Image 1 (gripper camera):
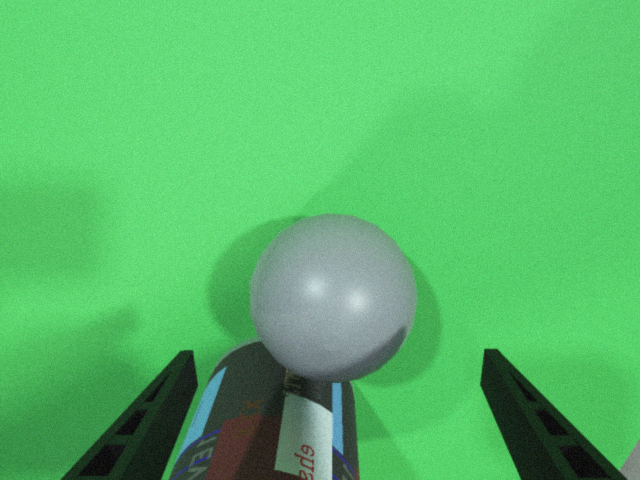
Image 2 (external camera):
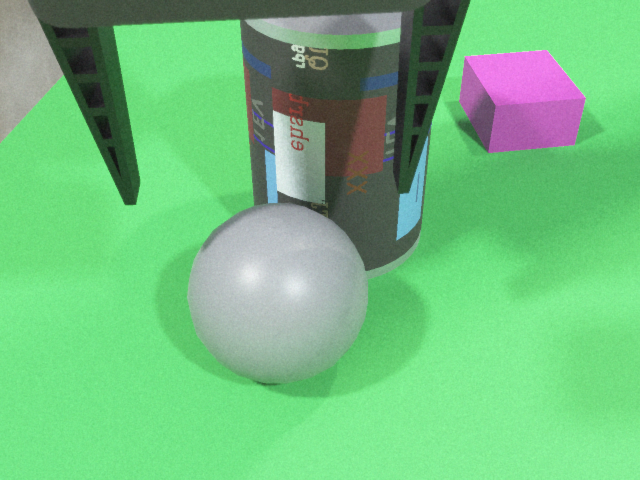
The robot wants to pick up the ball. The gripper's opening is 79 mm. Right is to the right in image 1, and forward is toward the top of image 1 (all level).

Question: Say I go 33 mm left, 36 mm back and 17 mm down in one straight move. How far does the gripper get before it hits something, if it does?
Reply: All the way
